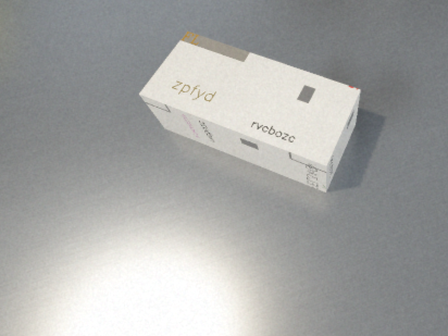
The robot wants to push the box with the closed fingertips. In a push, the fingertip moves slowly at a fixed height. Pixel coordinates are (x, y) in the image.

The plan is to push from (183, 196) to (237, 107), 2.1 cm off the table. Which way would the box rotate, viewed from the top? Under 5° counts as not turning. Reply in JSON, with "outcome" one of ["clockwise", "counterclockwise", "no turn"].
{"outcome": "clockwise"}

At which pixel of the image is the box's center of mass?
(255, 110)

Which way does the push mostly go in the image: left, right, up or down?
up
